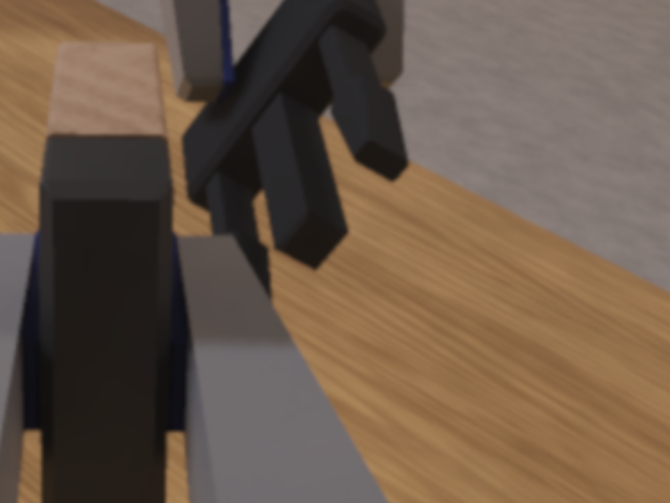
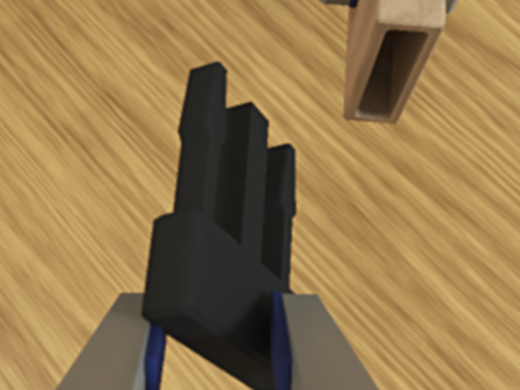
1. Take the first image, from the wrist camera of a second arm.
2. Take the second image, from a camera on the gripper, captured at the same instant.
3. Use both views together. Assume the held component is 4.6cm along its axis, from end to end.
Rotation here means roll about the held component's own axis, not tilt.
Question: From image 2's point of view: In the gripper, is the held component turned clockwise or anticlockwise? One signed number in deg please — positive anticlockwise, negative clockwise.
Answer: 30
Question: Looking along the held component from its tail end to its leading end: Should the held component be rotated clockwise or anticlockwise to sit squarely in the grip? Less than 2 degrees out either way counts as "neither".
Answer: Clockwise
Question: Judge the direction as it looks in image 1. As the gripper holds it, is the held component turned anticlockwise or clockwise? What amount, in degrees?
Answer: Clockwise, 30 degrees
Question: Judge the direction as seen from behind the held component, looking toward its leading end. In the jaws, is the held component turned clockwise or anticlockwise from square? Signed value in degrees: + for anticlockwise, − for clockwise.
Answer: 30
